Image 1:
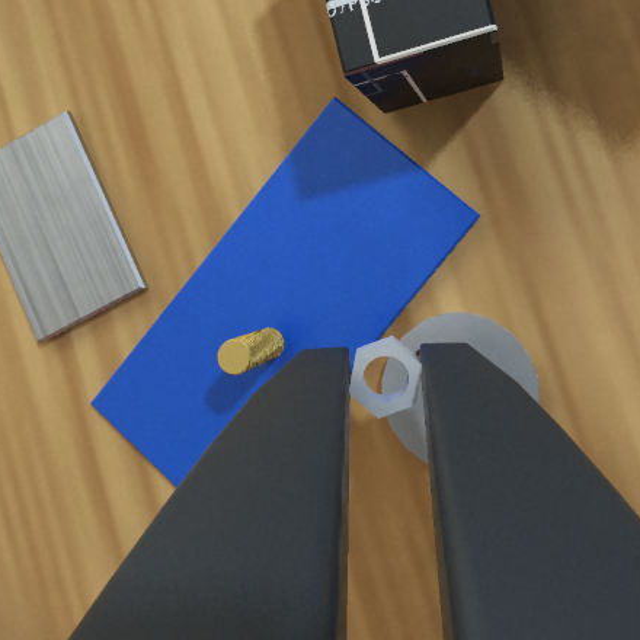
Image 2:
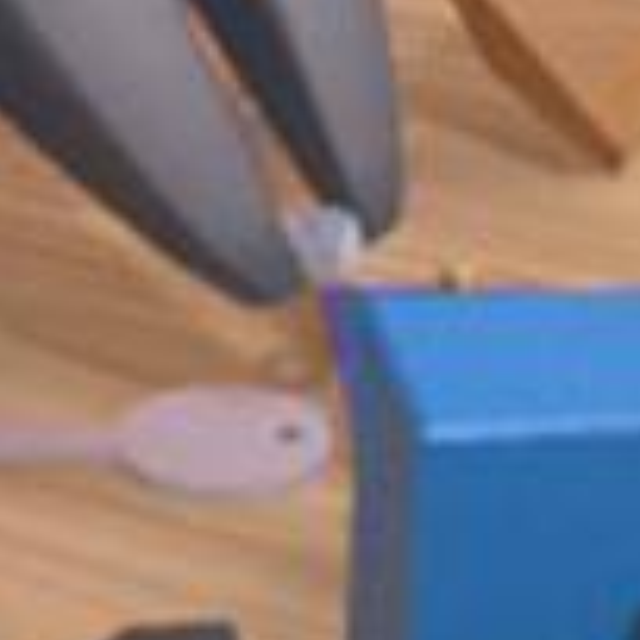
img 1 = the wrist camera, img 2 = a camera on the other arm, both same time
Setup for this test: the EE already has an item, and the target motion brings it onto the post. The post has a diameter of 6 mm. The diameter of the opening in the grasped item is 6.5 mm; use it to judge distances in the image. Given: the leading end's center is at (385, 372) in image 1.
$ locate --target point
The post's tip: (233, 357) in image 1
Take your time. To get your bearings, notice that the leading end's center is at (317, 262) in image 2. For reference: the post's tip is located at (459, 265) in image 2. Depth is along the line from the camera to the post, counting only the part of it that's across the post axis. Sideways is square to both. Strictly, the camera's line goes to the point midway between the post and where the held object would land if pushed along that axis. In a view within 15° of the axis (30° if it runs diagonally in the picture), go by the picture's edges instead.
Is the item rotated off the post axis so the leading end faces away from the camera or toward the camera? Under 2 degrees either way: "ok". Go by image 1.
away
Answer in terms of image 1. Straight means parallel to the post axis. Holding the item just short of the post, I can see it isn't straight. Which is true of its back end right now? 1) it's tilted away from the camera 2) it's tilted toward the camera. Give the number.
2
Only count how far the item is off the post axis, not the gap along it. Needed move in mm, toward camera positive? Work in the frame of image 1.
-23.2 mm
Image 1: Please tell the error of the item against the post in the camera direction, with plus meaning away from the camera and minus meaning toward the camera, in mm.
-23.2 mm
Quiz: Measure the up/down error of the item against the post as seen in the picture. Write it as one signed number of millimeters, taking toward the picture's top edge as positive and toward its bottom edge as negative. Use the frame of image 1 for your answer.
-13.4 mm
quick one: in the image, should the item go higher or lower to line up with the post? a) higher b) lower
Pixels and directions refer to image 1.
a
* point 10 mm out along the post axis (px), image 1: (207, 367)
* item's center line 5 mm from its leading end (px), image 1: (385, 379)
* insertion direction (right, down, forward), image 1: [0.16, 0.05, 0.99]
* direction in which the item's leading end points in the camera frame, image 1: [-0.04, 0.03, 1.00]
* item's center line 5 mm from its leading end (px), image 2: (313, 227)
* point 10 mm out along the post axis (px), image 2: (463, 196)
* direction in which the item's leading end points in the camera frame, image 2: [0.07, 0.85, 0.52]
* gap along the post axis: 7.6 mm
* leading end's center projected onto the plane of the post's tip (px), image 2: (315, 318)
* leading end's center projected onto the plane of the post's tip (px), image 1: (394, 363)
